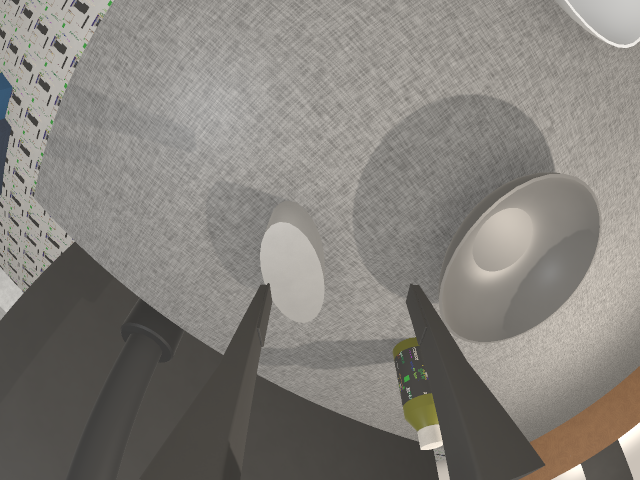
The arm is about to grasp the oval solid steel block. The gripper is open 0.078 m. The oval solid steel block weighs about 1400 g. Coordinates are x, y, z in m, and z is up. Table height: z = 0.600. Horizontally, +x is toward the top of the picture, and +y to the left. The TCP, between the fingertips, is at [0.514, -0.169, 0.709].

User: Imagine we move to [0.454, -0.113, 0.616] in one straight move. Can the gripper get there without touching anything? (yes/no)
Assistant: no
